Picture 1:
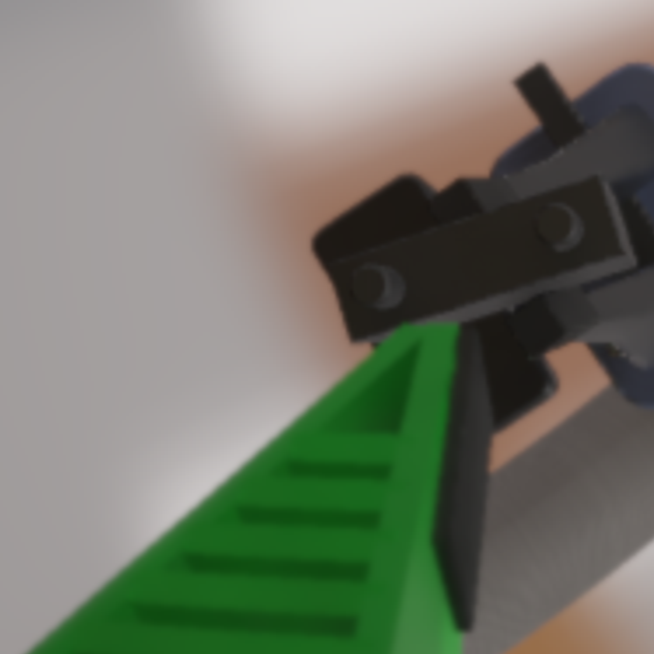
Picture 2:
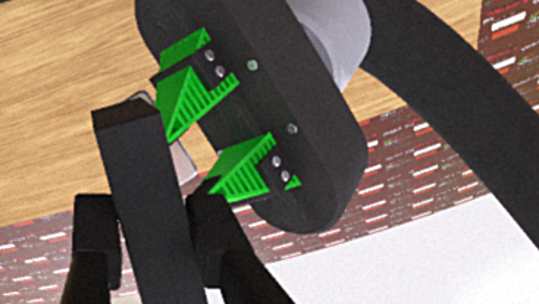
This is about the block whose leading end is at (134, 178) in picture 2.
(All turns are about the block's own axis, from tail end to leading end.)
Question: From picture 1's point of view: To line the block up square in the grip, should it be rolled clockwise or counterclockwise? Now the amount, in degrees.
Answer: 16° counterclockwise
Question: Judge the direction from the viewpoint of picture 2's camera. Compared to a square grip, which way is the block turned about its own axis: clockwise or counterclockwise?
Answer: counterclockwise
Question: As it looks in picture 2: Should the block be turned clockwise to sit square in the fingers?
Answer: yes
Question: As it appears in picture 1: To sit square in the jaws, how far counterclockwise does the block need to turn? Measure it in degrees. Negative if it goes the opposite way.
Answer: 16
